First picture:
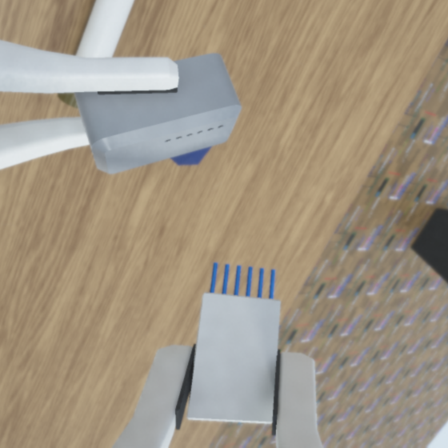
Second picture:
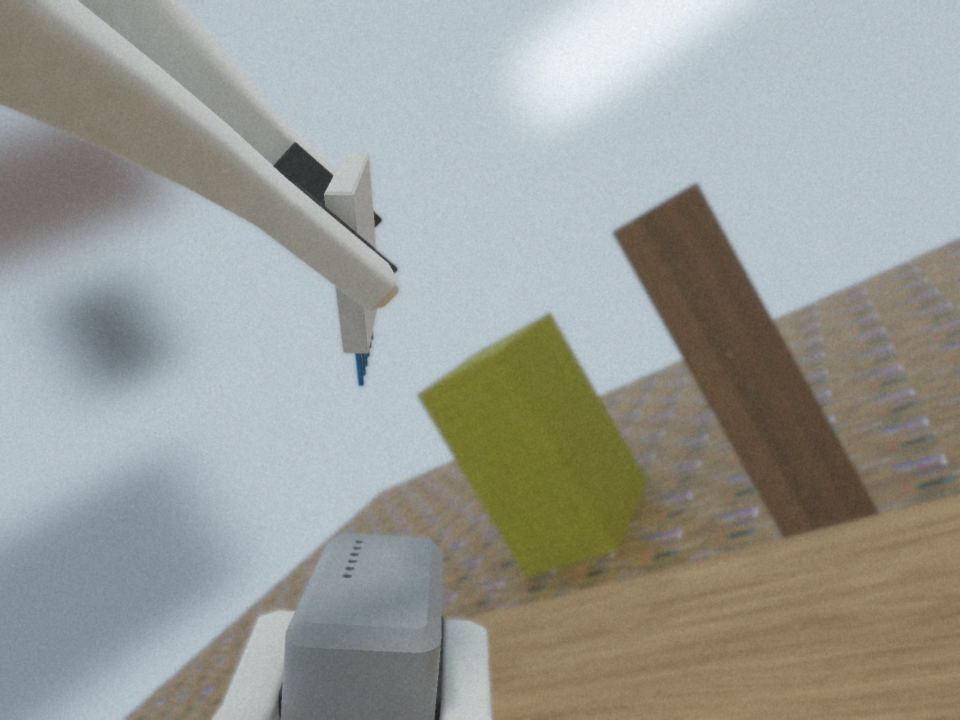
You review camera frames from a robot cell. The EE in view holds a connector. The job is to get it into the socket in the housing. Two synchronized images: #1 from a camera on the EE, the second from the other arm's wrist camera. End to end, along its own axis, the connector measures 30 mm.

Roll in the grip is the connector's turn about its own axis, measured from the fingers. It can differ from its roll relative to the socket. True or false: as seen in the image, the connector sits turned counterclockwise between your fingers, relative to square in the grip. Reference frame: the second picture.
False
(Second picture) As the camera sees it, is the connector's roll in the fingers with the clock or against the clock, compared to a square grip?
with the clock
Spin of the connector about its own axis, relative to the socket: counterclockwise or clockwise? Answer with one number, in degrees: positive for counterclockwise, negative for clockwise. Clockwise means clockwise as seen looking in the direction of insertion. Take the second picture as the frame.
0
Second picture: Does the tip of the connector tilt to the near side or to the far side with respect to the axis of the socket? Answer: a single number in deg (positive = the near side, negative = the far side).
-27
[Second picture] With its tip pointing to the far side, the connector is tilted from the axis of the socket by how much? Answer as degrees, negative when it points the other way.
+27
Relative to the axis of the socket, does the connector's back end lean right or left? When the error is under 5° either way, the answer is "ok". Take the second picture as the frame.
left
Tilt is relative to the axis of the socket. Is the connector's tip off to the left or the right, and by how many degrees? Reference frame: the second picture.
The right, 7°
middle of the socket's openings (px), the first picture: (194, 133)
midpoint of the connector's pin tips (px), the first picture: (244, 266)
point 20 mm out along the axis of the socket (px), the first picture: (224, 213)
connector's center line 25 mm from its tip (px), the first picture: (232, 392)
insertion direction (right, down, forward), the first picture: [-0.37, -0.90, 0.21]
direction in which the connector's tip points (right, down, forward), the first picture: [0.06, -0.90, 0.43]
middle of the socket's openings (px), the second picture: (353, 557)
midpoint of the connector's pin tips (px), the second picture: (366, 360)
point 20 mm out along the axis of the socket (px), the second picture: (361, 437)
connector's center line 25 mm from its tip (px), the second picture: (351, 207)
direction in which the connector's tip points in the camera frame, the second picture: [-0.02, 0.83, 0.56]
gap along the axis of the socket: 3.25 cm
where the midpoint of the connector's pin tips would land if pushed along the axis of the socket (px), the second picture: (353, 556)
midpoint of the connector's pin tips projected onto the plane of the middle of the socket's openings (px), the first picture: (195, 133)
